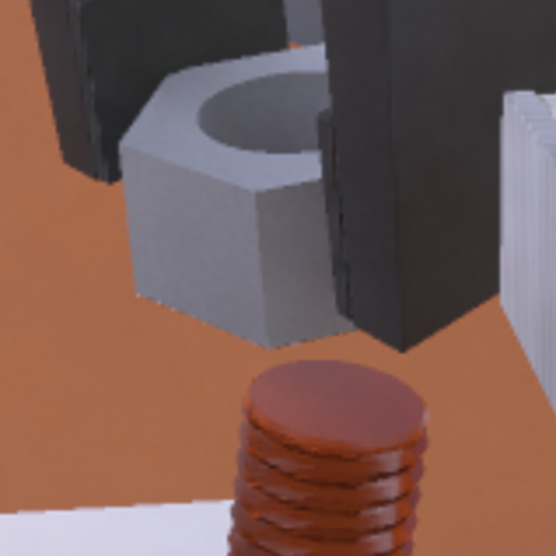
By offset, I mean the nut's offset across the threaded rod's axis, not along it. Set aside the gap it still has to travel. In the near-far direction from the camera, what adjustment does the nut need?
Move it nearer the camera.

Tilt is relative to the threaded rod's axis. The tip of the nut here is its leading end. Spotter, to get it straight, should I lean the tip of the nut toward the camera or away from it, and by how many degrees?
Toward the camera, 5°

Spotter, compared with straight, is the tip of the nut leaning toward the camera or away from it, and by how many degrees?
Away from the camera, 5°

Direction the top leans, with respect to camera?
Toward the camera.

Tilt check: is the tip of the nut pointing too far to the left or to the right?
right

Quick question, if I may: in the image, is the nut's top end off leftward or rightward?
It is off 9° leftward.

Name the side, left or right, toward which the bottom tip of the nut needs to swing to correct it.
left

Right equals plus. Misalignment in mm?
-3.7 mm

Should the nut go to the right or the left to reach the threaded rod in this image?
The right

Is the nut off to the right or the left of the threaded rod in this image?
The left
